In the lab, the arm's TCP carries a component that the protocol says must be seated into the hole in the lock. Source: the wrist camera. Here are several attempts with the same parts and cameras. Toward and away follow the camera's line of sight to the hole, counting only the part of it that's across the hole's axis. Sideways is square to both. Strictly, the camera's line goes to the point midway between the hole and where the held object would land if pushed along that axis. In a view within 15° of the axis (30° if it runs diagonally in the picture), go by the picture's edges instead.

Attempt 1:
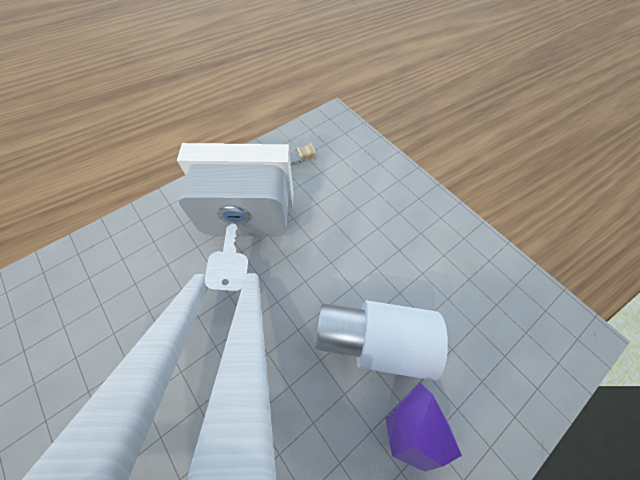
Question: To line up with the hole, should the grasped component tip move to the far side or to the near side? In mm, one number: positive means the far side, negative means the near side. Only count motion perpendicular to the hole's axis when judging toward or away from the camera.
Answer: -1.9
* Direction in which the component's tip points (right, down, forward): [0.02, -0.93, 0.38]

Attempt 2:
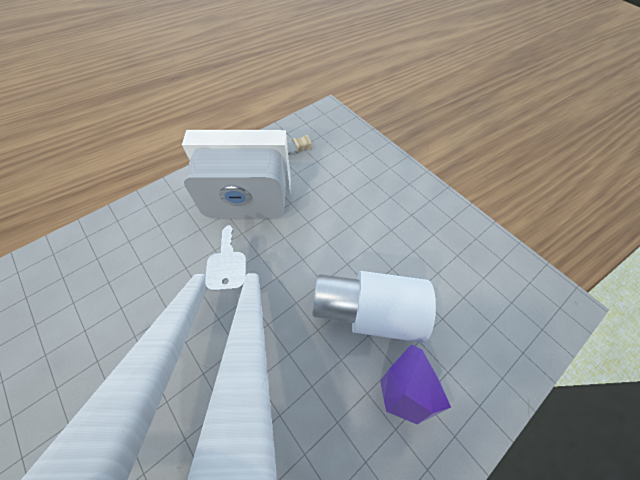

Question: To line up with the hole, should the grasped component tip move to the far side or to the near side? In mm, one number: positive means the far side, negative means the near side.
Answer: -1.9
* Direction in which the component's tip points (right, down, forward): [-0.10, -0.89, 0.45]

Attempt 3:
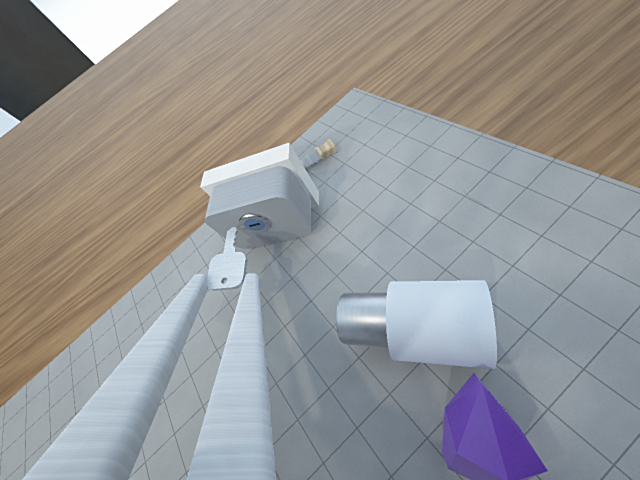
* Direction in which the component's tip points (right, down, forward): [-0.02, -0.85, 0.52]

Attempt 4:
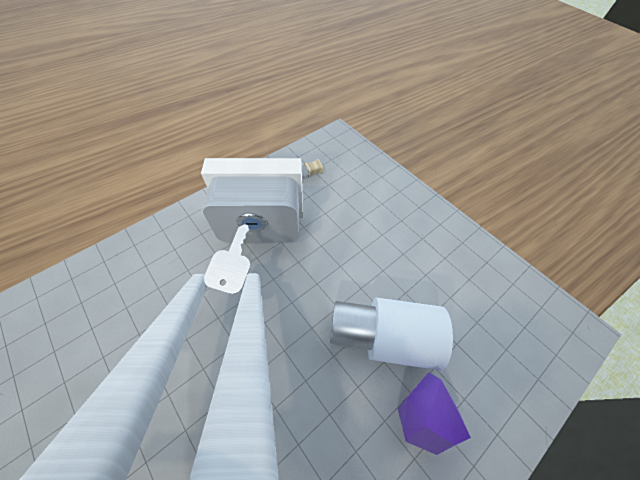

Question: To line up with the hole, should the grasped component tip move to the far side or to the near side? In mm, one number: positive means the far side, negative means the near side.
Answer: 14.9
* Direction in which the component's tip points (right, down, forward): [0.28, -0.91, 0.31]

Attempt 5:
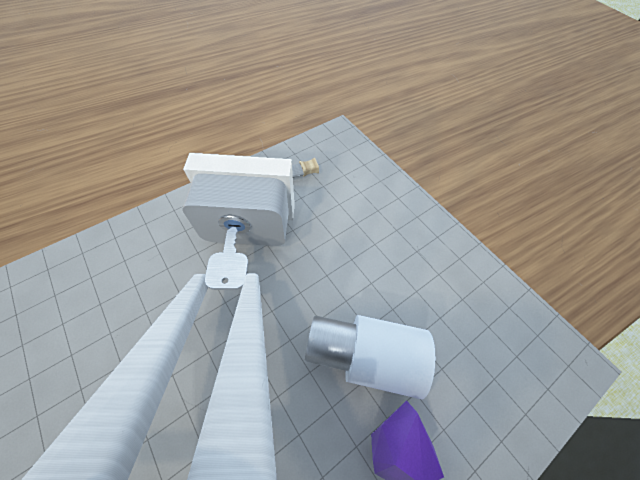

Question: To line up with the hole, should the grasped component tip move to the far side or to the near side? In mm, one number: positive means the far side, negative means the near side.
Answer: 0.0
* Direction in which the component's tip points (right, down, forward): [-0.02, -0.85, 0.52]

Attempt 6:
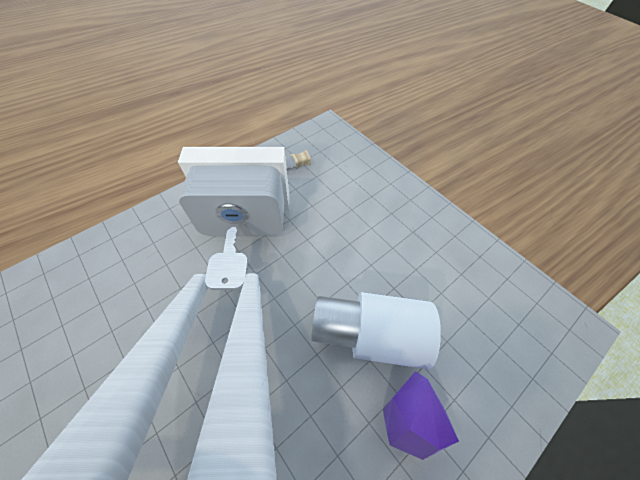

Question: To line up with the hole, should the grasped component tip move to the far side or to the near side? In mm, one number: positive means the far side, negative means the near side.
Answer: -1.8
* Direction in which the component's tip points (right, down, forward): [-0.02, -0.85, 0.52]

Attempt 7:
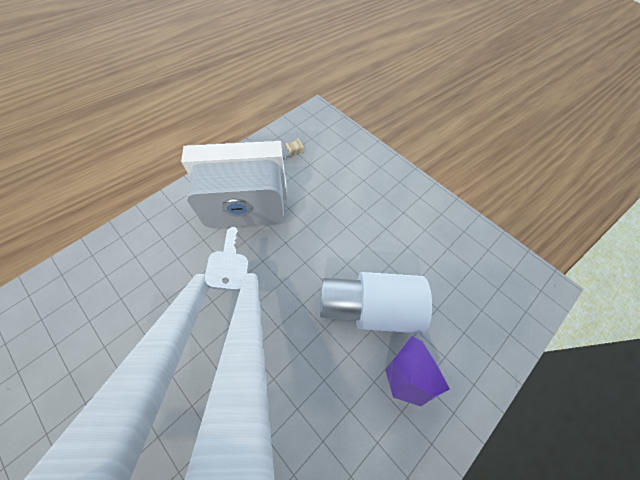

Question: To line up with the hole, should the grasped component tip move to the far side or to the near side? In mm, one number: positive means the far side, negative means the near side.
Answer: 7.5
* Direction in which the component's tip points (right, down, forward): [-0.02, -0.85, 0.52]

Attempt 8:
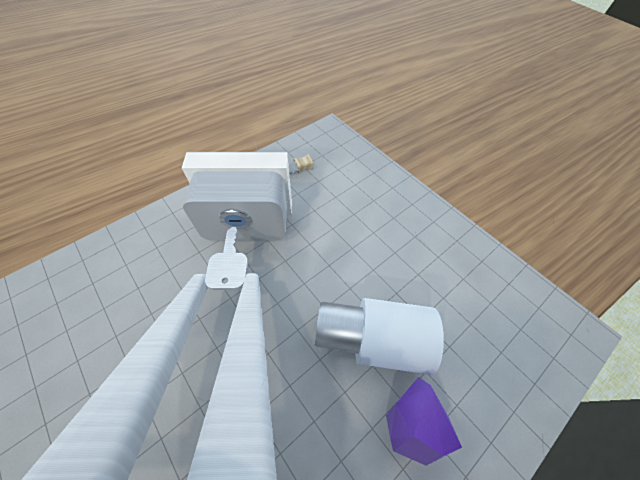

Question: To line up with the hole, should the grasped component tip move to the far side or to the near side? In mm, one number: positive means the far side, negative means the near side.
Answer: 0.0
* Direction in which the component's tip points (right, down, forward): [-0.02, -0.85, 0.52]
